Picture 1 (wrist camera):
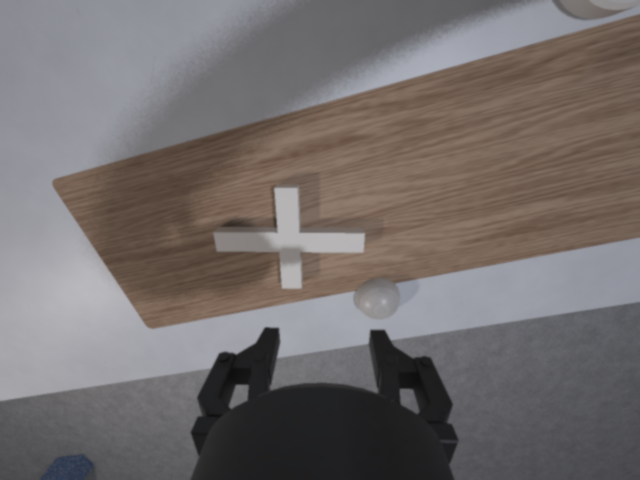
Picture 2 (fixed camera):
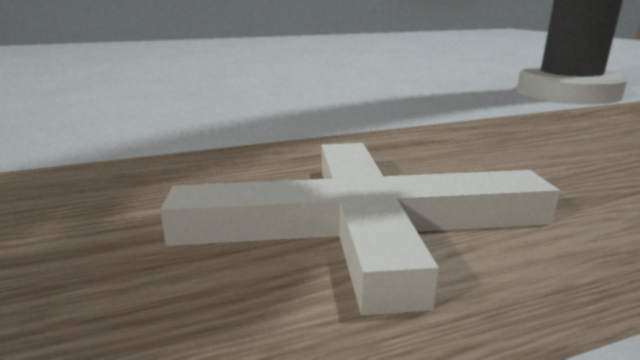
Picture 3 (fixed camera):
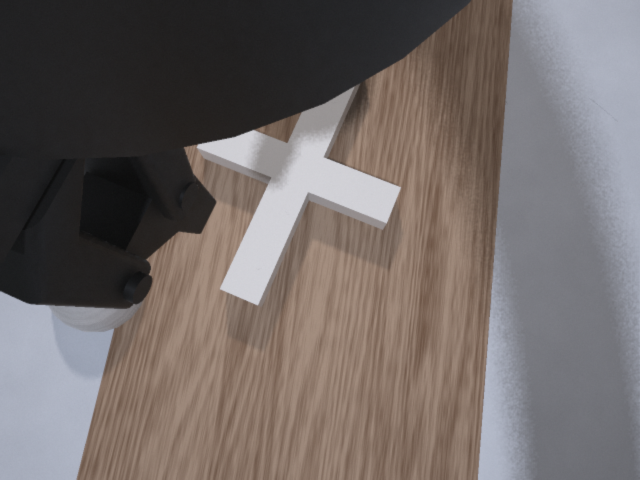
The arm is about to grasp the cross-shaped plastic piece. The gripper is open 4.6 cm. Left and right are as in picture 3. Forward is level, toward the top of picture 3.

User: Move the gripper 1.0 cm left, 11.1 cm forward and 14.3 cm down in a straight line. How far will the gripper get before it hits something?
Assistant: All the way
